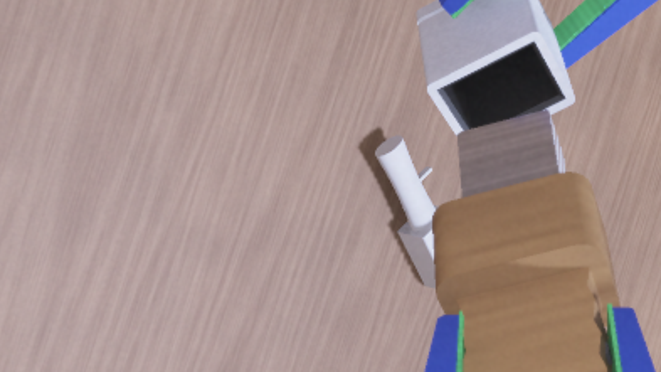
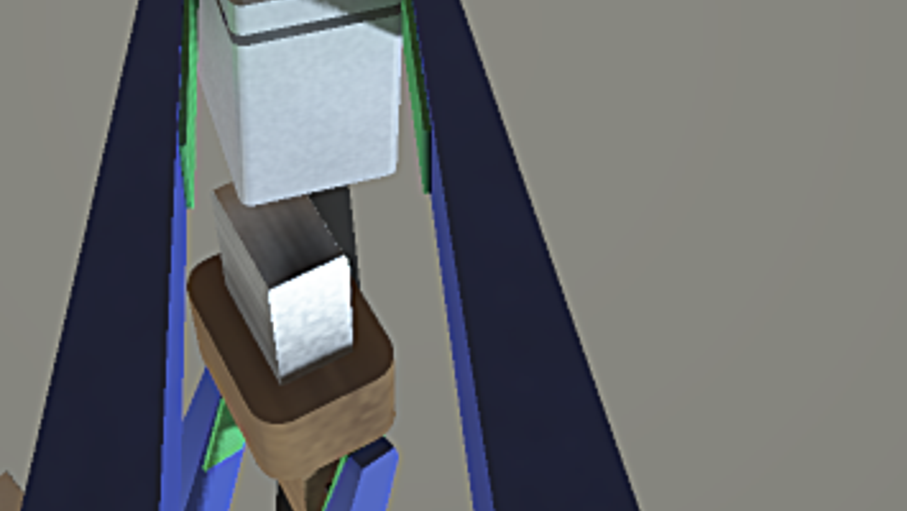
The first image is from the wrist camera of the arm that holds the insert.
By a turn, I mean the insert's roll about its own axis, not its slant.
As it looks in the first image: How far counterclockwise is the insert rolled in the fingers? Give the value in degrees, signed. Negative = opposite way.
+13
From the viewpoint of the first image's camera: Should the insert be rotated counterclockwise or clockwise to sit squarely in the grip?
clockwise
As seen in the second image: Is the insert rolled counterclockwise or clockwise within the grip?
clockwise
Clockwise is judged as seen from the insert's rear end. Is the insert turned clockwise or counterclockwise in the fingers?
counterclockwise
